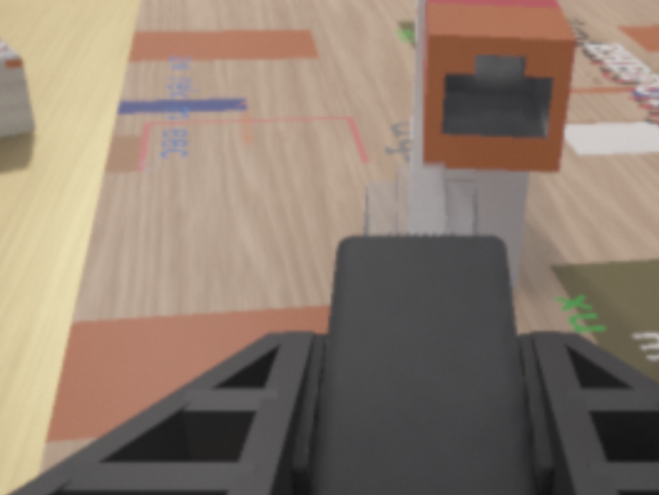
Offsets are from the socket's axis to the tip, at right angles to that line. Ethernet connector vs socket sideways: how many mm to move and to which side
9.4 mm, right

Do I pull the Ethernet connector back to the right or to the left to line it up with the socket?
right

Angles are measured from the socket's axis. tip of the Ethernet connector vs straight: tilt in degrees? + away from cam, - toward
-8°

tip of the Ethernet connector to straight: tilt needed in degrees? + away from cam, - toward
+8°

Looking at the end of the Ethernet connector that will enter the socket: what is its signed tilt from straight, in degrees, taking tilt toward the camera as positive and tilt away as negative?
8°

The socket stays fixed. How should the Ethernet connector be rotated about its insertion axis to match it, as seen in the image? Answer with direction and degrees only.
clockwise 2 degrees

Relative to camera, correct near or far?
Near
